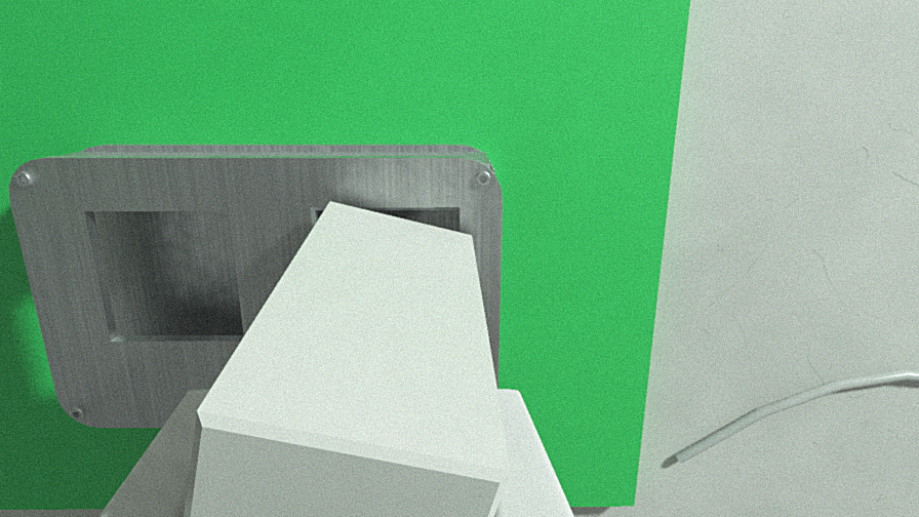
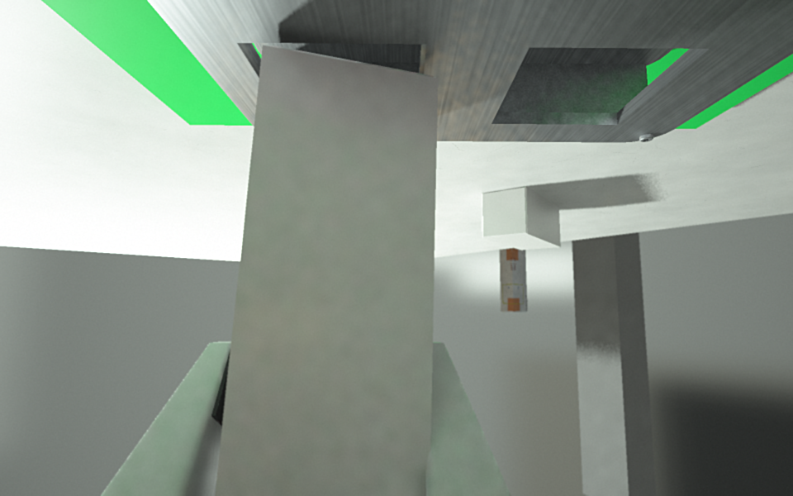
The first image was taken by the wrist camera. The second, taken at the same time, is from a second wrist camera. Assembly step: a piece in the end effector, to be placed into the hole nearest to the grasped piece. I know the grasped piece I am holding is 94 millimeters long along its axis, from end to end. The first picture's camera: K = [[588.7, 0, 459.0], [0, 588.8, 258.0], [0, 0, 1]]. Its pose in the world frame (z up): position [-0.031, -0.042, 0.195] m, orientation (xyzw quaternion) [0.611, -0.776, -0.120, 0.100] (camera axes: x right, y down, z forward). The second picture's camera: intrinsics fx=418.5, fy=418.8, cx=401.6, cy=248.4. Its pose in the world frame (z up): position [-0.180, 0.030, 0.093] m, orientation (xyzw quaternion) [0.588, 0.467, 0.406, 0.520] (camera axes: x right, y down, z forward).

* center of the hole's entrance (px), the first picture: [388, 277]
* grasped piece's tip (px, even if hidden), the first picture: [386, 281]
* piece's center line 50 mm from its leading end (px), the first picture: [366, 380]
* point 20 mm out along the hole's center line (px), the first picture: [379, 304]
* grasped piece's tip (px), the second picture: [344, 101]
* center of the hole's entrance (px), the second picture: [344, 91]
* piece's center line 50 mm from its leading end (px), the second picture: [332, 292]
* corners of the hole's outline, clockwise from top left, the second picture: [243, 45], [421, 46], [415, 123], [290, 122]
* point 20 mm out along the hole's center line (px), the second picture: [342, 164]
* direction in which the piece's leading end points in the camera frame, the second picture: [0.03, -0.98, 0.18]
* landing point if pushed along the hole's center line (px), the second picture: [344, 91]
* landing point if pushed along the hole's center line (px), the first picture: [388, 277]
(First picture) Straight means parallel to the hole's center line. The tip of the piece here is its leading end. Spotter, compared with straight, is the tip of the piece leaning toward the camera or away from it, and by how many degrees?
Toward the camera, 2°
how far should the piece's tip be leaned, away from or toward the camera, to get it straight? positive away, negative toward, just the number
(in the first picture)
+2°
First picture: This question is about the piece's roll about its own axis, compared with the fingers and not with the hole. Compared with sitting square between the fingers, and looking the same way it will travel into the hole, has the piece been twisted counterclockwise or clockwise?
clockwise
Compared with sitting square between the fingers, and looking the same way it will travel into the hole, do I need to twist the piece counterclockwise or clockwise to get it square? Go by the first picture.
counterclockwise
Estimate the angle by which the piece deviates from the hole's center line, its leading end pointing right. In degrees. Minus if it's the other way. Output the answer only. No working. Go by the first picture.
-2
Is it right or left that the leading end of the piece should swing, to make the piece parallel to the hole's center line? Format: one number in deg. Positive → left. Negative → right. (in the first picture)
-2
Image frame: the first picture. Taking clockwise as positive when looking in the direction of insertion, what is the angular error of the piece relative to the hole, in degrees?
15°
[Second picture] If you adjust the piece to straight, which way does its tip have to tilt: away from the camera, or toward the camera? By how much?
Toward the camera, 3 degrees
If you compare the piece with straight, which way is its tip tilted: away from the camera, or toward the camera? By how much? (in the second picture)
Away from the camera, 3 degrees
